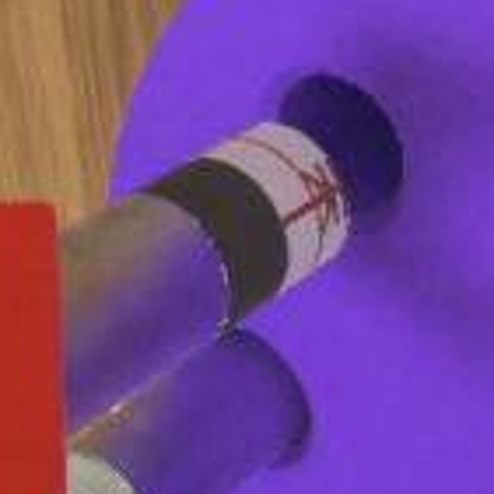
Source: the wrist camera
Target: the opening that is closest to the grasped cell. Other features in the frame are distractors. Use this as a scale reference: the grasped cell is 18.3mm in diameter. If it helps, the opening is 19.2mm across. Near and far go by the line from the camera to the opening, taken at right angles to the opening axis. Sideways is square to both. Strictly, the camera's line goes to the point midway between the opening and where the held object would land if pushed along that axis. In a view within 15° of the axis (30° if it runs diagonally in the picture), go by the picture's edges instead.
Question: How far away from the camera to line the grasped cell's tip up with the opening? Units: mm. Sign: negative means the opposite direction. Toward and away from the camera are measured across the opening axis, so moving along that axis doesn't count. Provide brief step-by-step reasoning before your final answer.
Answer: Tip at [284, 194], opening at [329, 151]
Gap along the axis ≈ 12.3 mm
Pushed straight in, it lands at [345, 154]
Its miss has a component of 11.3 px nearer to the camera
Scale that way ≈ 5.74 px/mm
Offset = 11.3 / 5.74 = 2.0 mm
So: 2.0

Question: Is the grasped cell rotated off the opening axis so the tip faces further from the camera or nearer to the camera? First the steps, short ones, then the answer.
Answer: If it were straight, the grasped cell would be seen about 47° from end-on
It's seen about 42° from end-on
Its back end leans 47 - 42 = 5° nearer to the camera, so its tip points further from the camera
So: Further

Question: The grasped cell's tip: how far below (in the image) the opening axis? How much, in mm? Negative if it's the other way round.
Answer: 1.4

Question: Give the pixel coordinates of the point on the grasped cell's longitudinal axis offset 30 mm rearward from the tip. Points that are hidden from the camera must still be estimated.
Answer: [123, 295]

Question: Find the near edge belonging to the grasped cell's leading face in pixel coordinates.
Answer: [333, 162]

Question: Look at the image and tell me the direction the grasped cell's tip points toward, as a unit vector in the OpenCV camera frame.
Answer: [0.66, -0.29, 0.69]

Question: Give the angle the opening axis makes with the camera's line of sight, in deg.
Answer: 45 deg

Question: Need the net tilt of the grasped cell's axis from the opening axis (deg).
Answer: 5 deg
